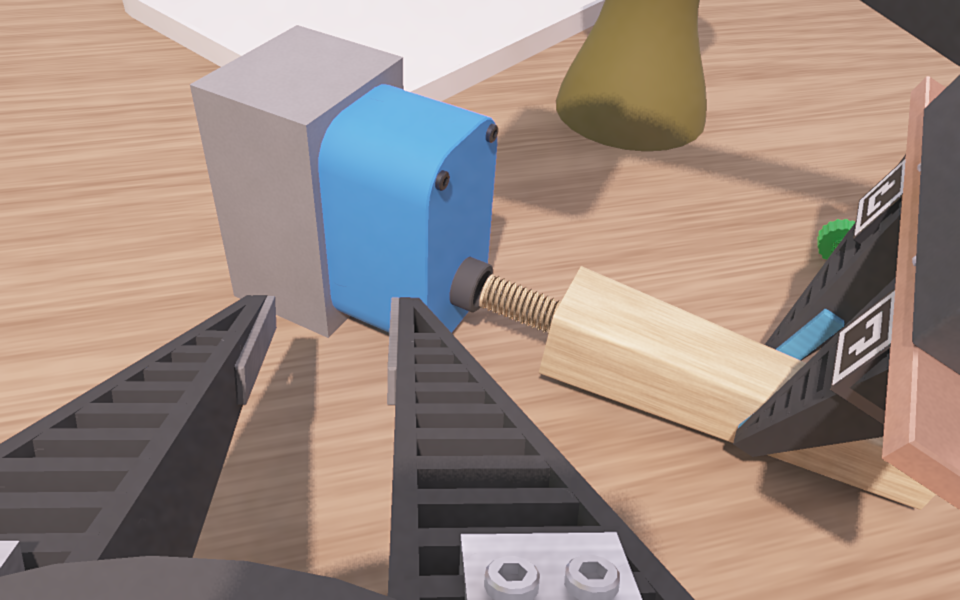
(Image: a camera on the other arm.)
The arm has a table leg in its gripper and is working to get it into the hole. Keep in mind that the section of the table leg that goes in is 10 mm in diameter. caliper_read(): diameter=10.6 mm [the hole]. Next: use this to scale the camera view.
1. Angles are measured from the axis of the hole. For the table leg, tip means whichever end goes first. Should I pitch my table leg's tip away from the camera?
Yes.
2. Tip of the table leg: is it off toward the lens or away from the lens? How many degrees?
Toward the lens, 6°
